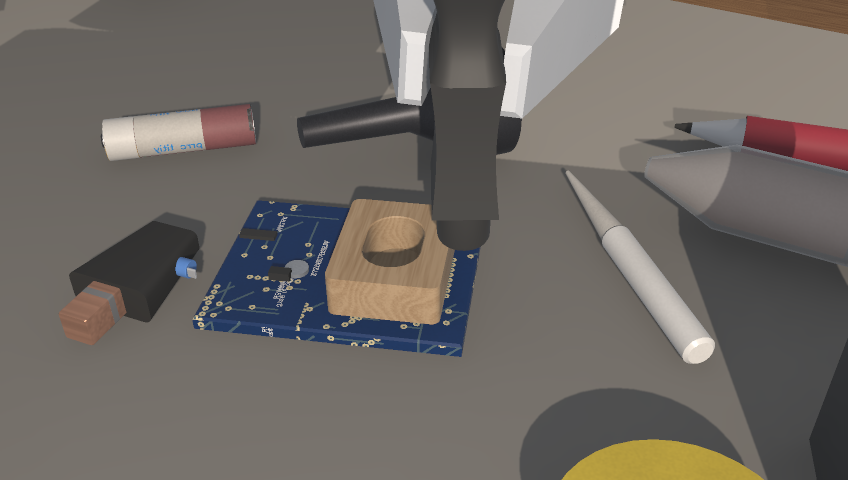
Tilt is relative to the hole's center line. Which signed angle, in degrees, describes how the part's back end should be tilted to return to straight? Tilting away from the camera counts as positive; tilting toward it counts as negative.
+3.4°
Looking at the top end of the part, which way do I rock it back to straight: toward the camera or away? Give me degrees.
Away from the camera, 3.4°
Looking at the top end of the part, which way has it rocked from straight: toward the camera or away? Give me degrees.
Toward the camera, 3.4°
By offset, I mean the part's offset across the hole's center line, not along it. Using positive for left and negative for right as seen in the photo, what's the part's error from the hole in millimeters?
-17.9 mm
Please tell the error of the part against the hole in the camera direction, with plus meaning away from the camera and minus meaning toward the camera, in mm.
-14.7 mm
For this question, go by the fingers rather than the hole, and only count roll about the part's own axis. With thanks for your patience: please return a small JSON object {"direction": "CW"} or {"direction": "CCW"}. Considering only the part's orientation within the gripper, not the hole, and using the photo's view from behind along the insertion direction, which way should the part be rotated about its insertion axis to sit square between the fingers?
{"direction": "CW"}
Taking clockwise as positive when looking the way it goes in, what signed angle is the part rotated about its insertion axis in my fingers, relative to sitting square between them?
-9.4°
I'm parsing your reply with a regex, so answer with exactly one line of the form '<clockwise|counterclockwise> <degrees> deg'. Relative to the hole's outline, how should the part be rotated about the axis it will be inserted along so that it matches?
clockwise 9.1 deg
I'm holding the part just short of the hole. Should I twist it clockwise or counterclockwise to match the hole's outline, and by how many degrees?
Clockwise, 9.1 degrees.
